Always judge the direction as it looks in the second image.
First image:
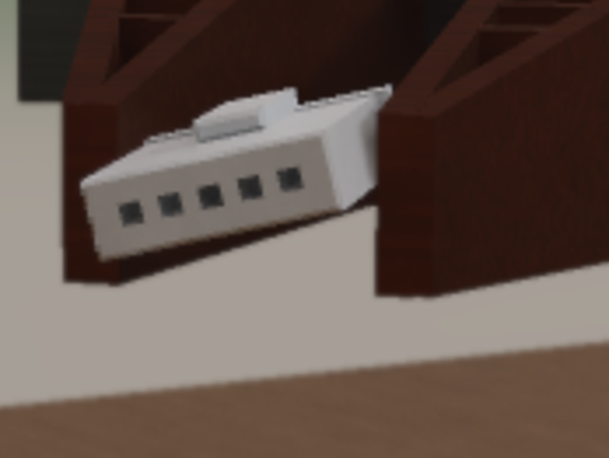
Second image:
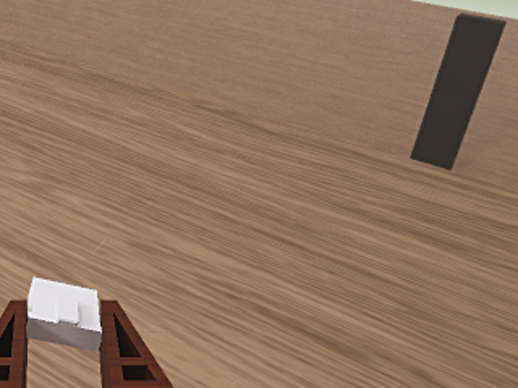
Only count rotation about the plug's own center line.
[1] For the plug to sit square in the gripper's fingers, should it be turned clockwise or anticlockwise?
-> Anticlockwise
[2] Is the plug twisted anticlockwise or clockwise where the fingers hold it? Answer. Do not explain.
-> Clockwise
